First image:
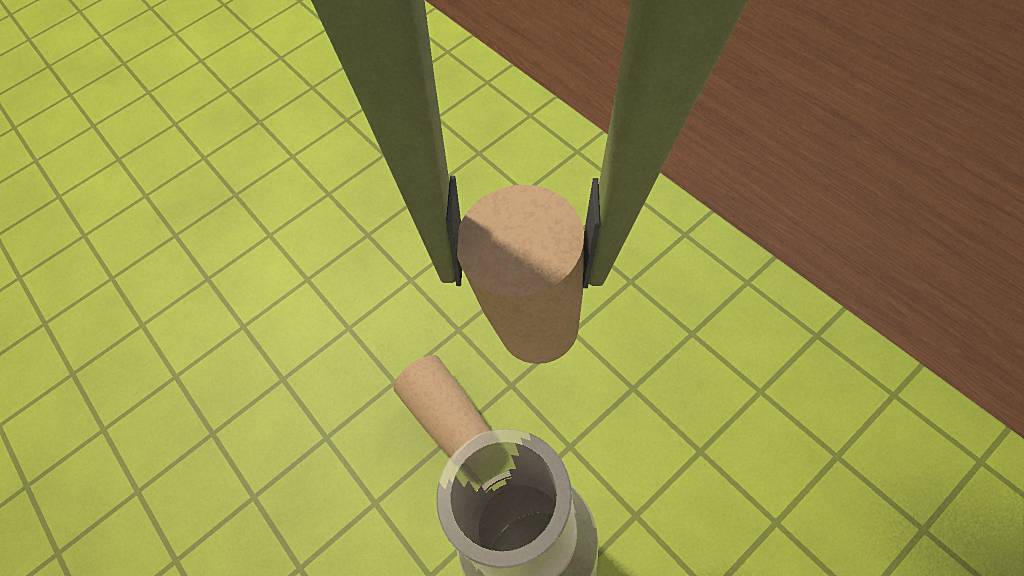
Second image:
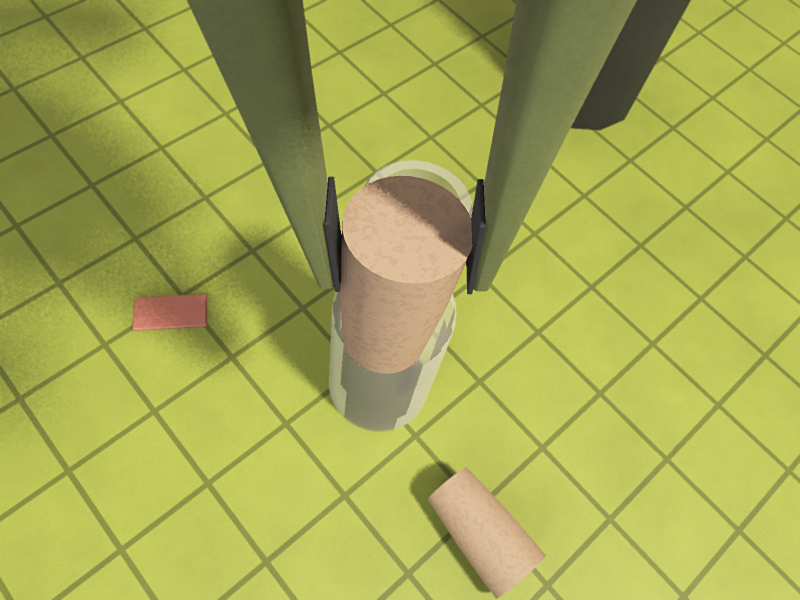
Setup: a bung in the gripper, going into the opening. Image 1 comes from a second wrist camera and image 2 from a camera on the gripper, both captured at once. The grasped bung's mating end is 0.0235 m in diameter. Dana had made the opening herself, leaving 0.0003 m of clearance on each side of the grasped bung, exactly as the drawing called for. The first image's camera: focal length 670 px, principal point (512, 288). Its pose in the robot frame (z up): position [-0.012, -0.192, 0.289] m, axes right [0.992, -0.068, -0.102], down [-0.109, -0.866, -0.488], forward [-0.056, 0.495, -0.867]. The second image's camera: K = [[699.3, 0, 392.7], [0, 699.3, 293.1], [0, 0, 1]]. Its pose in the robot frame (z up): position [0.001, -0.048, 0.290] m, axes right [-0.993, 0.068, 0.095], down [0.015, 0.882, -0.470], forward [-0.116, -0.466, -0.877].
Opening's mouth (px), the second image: (417, 204)
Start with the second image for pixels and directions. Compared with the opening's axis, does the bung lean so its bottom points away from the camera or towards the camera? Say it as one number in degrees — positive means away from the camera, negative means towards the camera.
-3
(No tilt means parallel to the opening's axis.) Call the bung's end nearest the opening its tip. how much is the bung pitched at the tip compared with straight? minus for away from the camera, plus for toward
+3°
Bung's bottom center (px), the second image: (384, 335)
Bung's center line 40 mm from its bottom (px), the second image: (406, 238)
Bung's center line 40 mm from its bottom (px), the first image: (521, 247)
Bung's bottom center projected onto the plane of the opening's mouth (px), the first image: (539, 330)
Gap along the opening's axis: 2.3 mm
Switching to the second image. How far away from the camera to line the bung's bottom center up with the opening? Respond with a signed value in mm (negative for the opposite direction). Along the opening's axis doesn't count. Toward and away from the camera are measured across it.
41.5
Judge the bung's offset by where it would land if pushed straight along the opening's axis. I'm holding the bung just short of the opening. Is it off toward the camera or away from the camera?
It's off toward the camera.
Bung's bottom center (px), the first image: (538, 326)
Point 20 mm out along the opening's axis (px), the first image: (491, 472)
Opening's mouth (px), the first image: (503, 494)
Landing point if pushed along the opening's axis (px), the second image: (383, 339)
